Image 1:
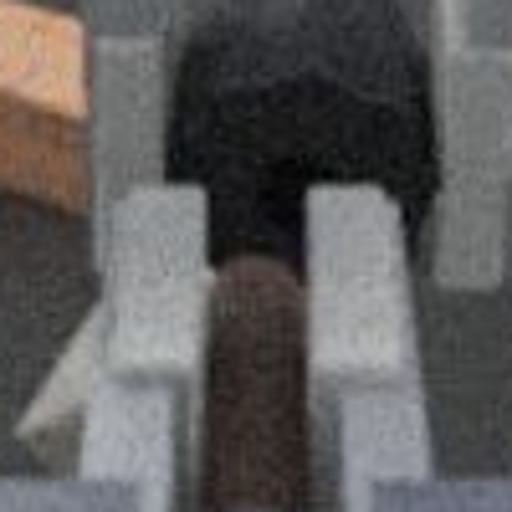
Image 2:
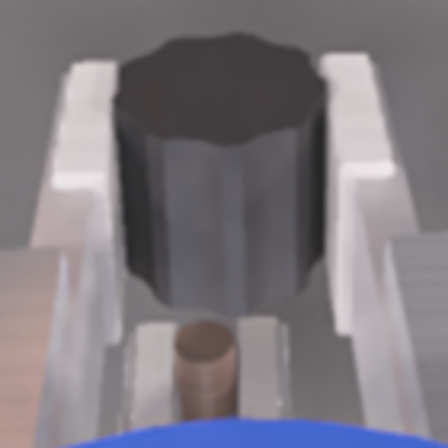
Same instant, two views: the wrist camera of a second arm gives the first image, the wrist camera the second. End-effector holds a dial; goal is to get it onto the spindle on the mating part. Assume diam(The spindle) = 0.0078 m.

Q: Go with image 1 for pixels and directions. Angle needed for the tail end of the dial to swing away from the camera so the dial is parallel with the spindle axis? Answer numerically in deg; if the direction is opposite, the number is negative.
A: 0
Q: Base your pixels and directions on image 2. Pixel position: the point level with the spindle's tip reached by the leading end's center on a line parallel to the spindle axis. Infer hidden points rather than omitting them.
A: [232, 342]
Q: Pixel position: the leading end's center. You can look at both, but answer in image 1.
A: [298, 194]
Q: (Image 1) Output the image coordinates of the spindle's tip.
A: [255, 297]
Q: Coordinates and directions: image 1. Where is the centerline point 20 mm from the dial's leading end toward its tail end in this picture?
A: [303, 89]
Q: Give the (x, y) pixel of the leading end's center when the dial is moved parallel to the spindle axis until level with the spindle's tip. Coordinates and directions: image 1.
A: [302, 291]
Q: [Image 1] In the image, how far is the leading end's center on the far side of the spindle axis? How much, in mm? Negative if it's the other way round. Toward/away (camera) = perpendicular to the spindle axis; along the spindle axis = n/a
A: -0.5
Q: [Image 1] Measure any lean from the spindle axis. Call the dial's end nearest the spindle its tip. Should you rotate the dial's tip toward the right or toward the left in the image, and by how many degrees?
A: Toward the right, 2°
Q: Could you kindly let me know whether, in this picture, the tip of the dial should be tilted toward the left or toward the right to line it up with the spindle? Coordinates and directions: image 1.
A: The tip should be tilted toward the right.
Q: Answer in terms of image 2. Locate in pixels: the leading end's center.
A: [224, 248]
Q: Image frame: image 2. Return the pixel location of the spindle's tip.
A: [203, 341]
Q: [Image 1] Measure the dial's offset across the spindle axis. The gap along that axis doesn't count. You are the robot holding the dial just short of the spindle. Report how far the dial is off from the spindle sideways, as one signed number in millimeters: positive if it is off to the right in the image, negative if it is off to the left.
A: +3.8 mm
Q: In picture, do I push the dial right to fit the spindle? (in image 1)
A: No
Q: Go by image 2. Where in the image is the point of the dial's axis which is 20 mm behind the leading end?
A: [220, 109]
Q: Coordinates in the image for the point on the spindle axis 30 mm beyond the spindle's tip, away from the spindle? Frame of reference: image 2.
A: [184, 146]
